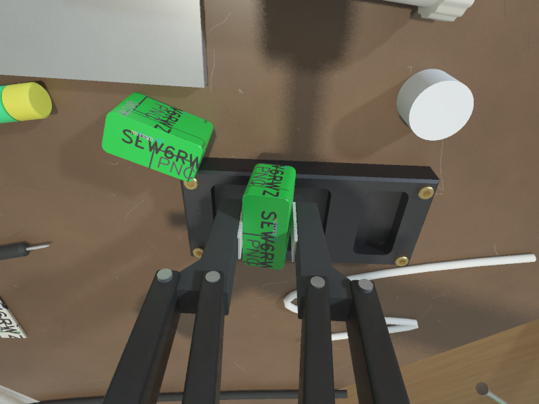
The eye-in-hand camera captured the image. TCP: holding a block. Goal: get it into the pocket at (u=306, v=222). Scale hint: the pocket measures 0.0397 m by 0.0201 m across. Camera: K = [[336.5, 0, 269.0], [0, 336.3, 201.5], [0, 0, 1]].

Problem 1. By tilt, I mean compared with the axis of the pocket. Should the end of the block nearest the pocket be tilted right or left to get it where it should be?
left
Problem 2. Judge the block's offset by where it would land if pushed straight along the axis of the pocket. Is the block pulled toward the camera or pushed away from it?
pulled
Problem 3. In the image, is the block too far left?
Yes
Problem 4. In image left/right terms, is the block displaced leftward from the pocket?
Yes
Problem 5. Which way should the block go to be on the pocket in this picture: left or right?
right
